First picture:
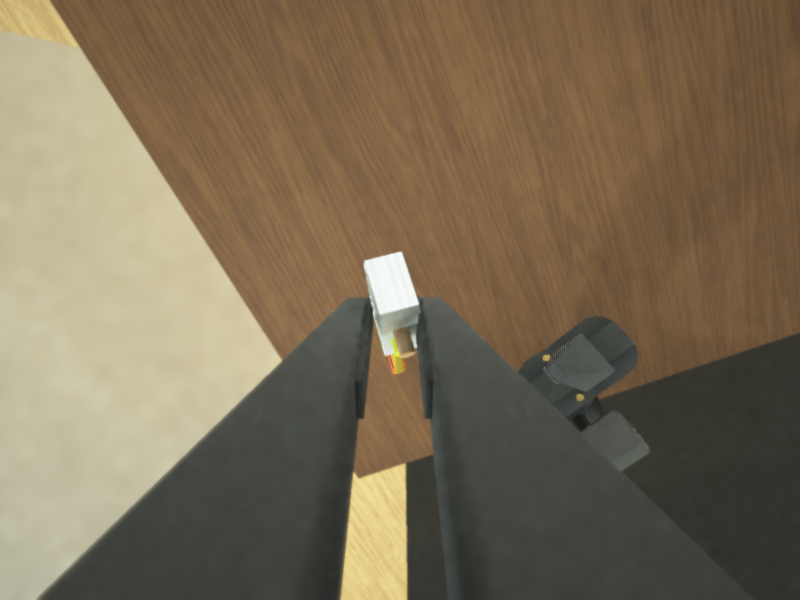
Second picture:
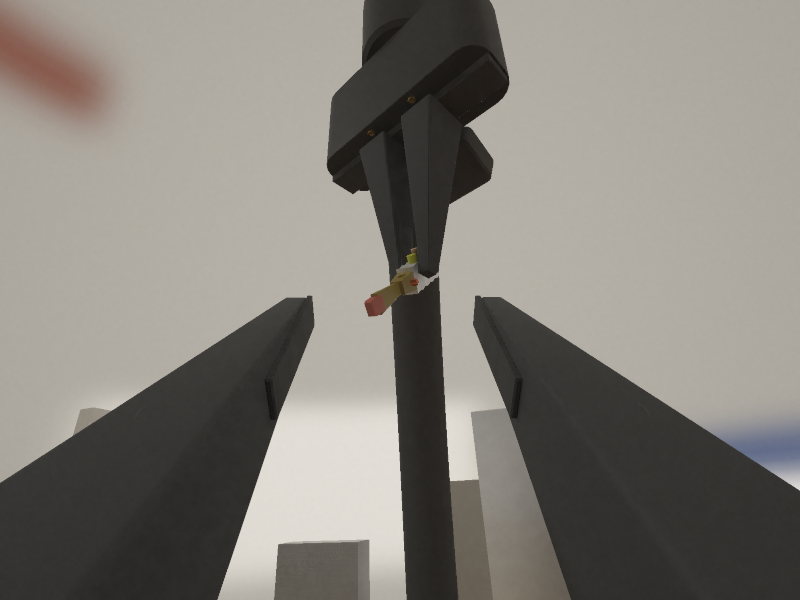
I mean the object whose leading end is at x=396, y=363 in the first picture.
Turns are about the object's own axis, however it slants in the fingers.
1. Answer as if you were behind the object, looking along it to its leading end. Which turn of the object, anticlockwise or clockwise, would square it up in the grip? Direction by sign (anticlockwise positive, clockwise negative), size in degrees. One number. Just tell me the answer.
-15
